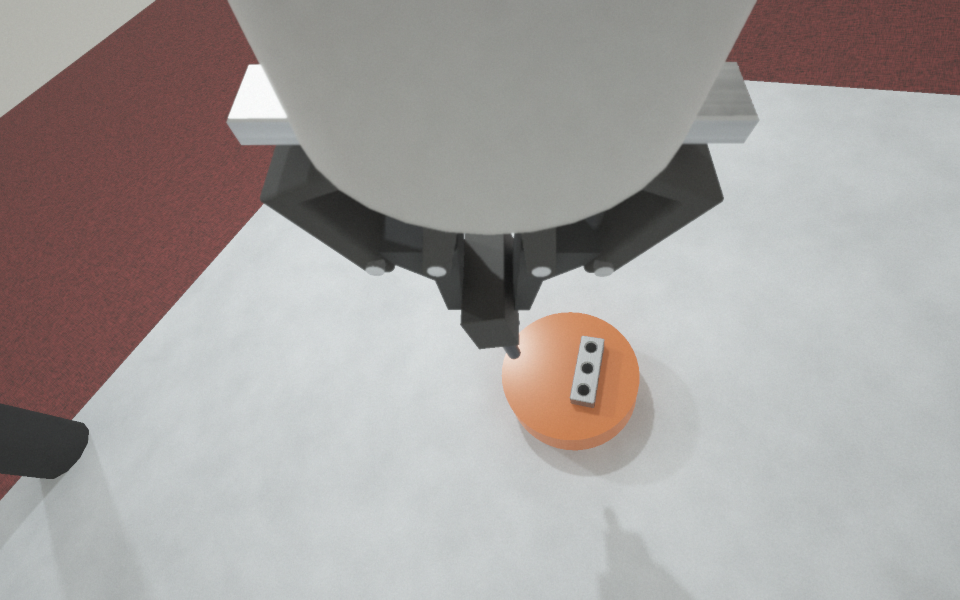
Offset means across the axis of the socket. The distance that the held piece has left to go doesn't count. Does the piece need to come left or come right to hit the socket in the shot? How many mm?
Right, 26.6 mm

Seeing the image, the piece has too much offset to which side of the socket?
The left

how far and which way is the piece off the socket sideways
26.6 mm left

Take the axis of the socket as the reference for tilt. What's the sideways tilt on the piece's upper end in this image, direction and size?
Left, 4°

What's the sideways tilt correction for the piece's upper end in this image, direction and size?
Right, 4°

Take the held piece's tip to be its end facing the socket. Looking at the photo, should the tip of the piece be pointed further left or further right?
It should be pointed further left.

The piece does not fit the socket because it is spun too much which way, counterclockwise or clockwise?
counterclockwise

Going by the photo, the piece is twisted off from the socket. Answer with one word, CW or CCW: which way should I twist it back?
CW

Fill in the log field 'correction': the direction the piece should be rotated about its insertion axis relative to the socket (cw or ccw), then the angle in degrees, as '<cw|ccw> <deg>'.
cw 15

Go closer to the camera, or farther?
Farther.

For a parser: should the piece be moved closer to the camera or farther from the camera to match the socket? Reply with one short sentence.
It should be moved farther from the camera.

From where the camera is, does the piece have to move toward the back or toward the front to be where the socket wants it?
back
